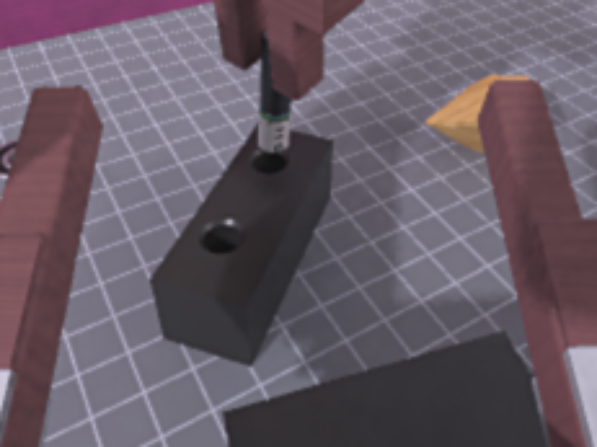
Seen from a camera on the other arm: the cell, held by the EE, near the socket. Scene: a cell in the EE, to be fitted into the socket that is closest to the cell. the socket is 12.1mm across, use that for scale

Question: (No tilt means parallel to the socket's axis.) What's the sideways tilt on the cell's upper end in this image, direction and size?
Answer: Right, 4°

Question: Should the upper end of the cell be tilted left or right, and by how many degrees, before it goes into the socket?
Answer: Left, 4 degrees

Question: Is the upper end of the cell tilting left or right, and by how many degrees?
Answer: Right, 4 degrees

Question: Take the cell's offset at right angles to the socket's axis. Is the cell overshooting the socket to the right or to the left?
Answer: right
